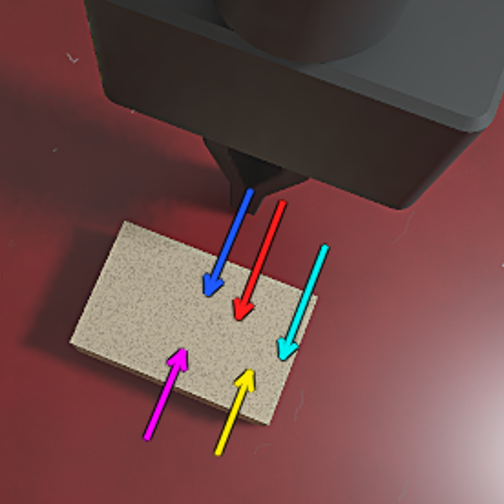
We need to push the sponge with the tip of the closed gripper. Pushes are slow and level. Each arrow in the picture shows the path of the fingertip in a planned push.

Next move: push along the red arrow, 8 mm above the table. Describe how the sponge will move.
It slides, and turns clockwise by about 15° (seen from above).
